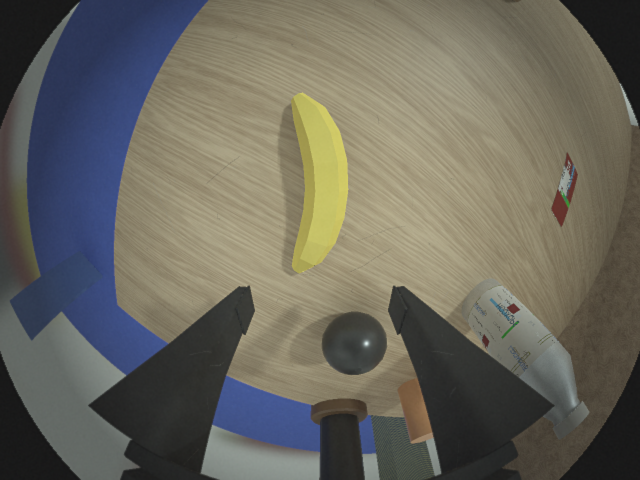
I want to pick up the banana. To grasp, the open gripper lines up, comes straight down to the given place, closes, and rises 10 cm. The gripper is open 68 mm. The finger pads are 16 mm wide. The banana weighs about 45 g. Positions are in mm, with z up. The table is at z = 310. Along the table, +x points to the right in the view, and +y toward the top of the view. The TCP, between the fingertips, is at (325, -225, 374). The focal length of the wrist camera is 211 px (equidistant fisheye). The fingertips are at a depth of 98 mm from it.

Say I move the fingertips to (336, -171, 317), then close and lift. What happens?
It's held firmly, and lifts cleanly.

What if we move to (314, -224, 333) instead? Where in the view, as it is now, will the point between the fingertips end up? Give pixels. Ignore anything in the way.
(305, 261)

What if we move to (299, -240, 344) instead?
(281, 289)
